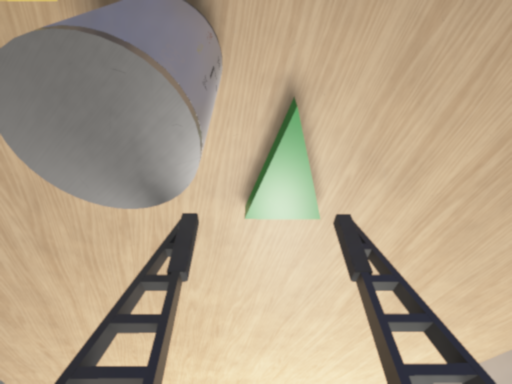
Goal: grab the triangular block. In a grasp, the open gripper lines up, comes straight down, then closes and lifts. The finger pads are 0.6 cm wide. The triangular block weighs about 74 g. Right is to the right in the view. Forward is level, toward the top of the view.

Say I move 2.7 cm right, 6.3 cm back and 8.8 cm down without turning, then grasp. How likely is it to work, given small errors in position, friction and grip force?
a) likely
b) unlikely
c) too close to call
c
